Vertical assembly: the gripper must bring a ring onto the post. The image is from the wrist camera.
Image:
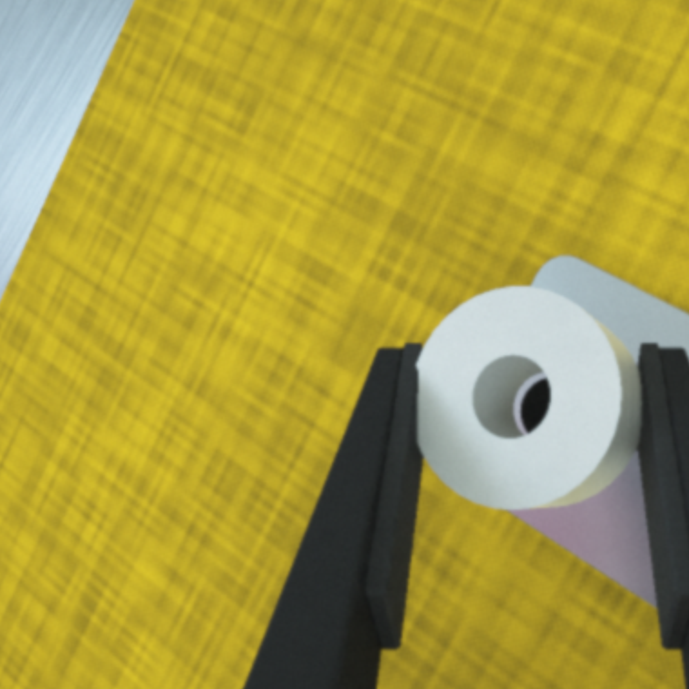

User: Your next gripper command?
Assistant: It's lined up and straight, so guide it straight on.
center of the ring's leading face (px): [548, 408]
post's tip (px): [551, 410]
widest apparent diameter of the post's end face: 68 px
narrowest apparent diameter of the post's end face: 64 px
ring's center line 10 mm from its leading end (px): [524, 400]
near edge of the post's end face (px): [583, 416]
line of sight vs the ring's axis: 19 degrees
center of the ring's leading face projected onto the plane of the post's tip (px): [552, 409]
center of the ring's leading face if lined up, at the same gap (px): [547, 409]
